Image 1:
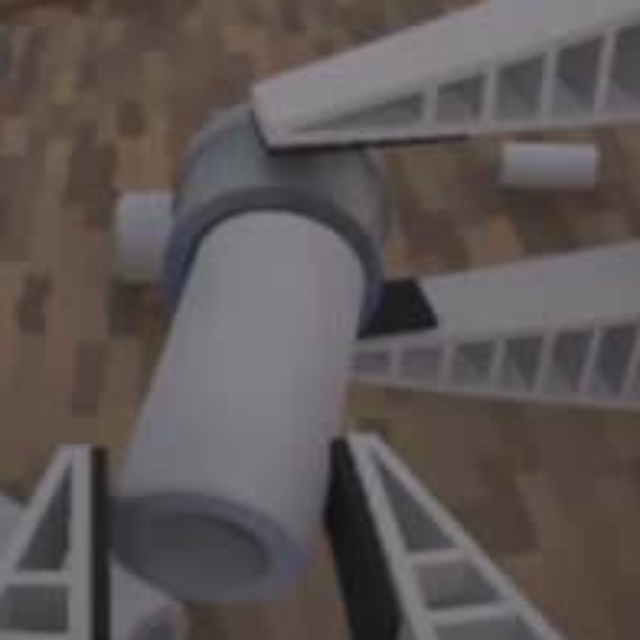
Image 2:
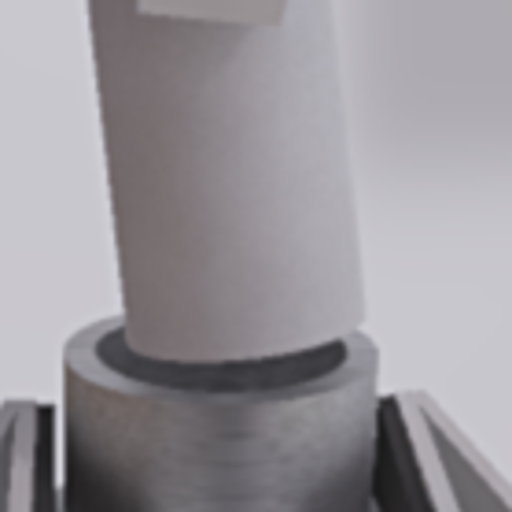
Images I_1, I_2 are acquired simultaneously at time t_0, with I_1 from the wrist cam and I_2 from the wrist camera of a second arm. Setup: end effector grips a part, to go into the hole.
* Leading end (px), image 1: (278, 277)
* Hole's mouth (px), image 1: (271, 279)
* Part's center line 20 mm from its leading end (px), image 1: (252, 380)
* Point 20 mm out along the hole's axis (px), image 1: (257, 368)
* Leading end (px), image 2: (246, 327)
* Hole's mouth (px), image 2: (221, 348)
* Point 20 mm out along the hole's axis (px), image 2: (224, 154)
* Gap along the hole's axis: 2.6 mm
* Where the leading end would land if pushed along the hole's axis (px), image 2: (246, 351)
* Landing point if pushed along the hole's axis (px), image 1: (280, 267)
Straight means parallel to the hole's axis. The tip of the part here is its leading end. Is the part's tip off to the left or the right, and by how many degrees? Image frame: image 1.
The right, 4.0°
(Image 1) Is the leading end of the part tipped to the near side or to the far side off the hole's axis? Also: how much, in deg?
Near side, 7.1 degrees
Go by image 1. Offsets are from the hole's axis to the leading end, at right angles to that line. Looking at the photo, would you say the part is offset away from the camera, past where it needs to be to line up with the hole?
No
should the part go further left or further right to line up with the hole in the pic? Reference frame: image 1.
further left
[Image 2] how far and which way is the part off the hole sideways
2.5 mm right
